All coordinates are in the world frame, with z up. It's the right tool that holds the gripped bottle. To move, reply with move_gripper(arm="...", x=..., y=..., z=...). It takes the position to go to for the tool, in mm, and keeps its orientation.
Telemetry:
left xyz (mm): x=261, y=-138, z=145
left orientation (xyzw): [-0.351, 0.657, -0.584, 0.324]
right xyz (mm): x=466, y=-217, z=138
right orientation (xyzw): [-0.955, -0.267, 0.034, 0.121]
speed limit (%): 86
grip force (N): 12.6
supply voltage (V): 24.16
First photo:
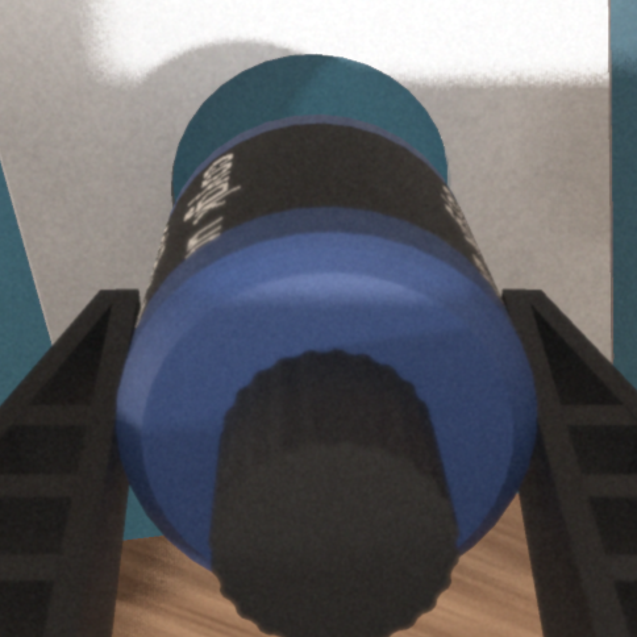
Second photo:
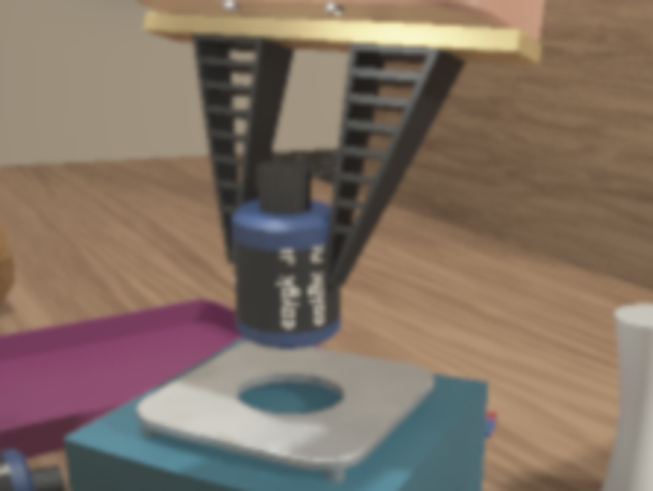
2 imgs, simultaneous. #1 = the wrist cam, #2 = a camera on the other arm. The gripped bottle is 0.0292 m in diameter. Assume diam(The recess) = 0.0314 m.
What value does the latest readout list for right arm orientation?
[-0.955, -0.267, 0.034, 0.121]

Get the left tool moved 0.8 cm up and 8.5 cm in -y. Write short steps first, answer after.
Now at x=261, y=-138, z=145
Move by x=0, y=-85, z=8
x: 261 + 0 = 261
y: -138 - 85 = -223
z: 145 + 8 = 153
Final answer: move_gripper(arm="left", x=261, y=-223, z=153)
